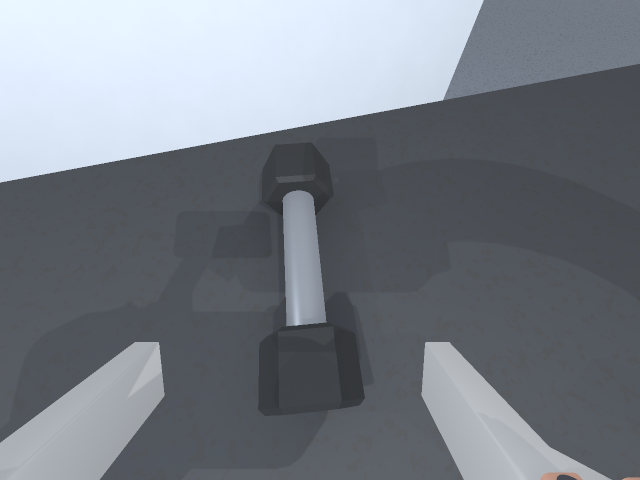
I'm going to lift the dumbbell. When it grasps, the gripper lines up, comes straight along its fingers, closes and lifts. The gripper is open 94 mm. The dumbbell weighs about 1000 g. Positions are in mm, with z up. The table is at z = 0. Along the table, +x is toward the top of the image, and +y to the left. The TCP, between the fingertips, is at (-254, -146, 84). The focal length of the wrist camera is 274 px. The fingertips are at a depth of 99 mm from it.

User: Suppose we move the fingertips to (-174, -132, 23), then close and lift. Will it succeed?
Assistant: Yes.

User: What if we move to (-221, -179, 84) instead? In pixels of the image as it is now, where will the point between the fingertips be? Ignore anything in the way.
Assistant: (375, 283)

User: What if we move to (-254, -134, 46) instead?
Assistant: (275, 377)
